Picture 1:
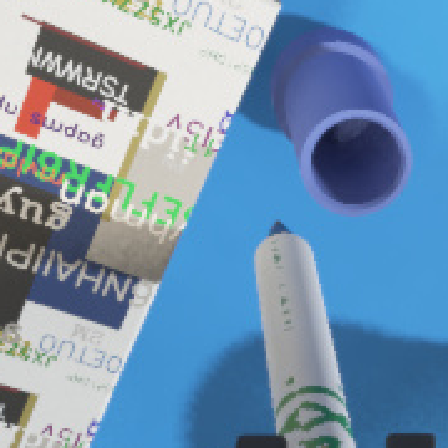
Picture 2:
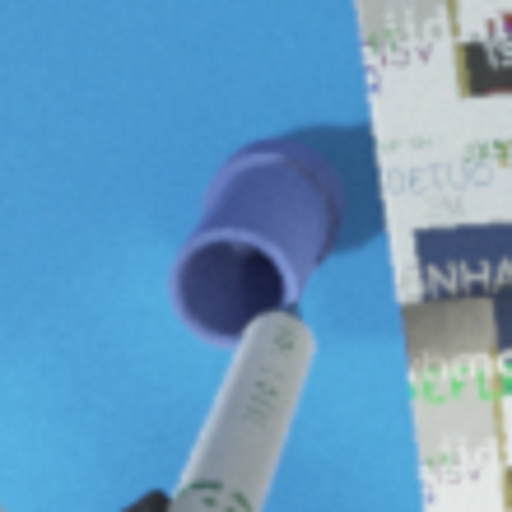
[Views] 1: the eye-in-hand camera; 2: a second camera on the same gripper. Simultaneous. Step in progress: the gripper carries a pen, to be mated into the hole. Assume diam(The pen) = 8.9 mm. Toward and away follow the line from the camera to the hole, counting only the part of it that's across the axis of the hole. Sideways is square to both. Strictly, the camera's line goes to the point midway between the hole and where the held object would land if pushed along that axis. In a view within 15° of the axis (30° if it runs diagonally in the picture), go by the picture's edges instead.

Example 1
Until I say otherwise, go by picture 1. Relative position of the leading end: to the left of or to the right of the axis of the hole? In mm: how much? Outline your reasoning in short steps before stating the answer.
Leading end at [277, 222], hole at [356, 164]
Gap along the axis ≈ 24.0 mm
Pushed straight in, it lands at [266, 165]
Its miss has a component of 87.4 px left
Scale that way ≈ 5.6 px/mm
Offset = 87.4 / 5.6 = 15.6 mm
Final answer: Left, 15.6 mm
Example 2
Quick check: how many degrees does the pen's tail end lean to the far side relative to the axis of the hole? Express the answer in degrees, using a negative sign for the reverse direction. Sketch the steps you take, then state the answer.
If it were straight, the pen would be seen about 25° from end-on
It's seen about 25° from end-on
Its tail end leans 25 - 25 = 0°
Final answer: 0
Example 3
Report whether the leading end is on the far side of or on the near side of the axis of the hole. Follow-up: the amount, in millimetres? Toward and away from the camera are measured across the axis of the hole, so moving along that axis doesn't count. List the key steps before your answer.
Picture 1: leading end at [277, 222], hole at [356, 164]
Picture 2: leading end at [295, 303], hole at [232, 290]
Let g be the gap along the axis, d the offset away from picture 1's camera, and s the offset to the right in picture 1
s ≈ -15.6 mm
In picture 1 it looks 4.3 mm out along the axis: 0.4 g + 0.91 d + 0.08 s = 4.3
In picture 2 it looks -2.3 mm out along the axis: 0.43 g - 0.24 d + 0.87 s = -2.3
Solving: g = 23.8 mm, d = -4.4 mm
Final answer: Near side, 4.4 mm
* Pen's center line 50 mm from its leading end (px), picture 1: [306, 389]
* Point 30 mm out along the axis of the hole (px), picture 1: [382, 236]
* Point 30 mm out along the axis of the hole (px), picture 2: [189, 375]
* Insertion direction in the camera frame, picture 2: [0.18, -0.52, 0.84]
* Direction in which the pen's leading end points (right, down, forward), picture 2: [0.18, -0.51, 0.84]
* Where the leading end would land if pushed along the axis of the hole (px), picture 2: [320, 241]
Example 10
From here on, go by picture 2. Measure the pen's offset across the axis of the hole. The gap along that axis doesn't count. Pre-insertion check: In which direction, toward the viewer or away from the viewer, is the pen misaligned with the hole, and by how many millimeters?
Toward the viewer, 13.5 mm
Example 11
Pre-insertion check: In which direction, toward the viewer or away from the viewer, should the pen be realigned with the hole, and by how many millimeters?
Away from the viewer, 13.5 mm
